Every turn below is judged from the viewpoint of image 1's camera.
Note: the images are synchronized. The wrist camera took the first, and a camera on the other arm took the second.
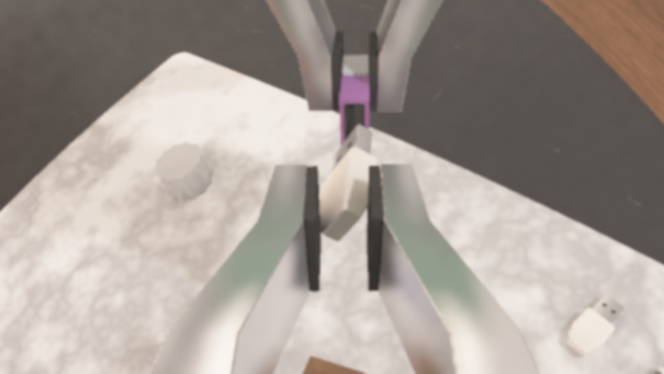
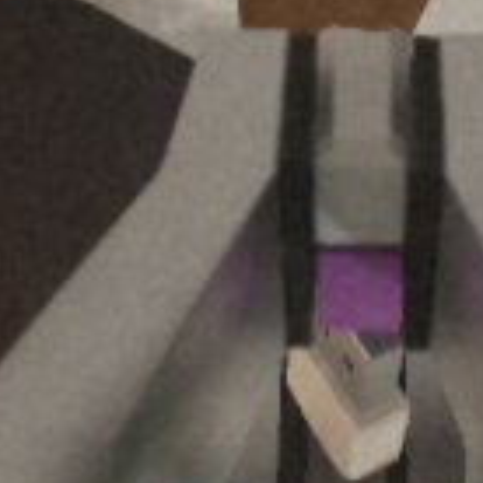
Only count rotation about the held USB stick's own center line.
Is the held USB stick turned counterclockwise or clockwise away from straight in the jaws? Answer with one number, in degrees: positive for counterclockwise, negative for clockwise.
-31
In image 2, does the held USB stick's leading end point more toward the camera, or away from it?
Toward
